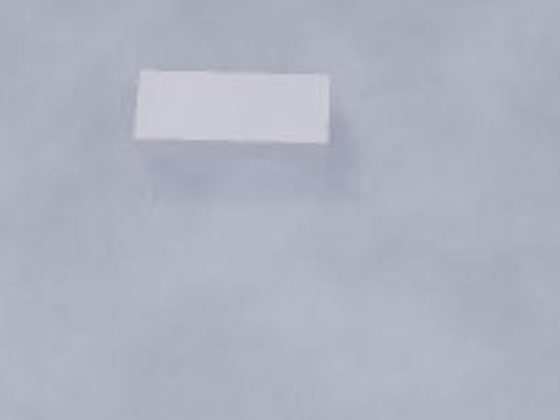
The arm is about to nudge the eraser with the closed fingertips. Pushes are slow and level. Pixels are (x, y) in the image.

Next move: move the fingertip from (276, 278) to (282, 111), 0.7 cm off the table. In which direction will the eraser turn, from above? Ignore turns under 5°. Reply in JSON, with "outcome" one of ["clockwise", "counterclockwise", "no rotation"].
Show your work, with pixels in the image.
In the image, it goes mostly up.
The center of mass is at (233, 115).
The push's line passes right of the center of mass.
Pushing up, right of the center of mass, turns it counterclockwise.
Answer: {"outcome": "counterclockwise"}
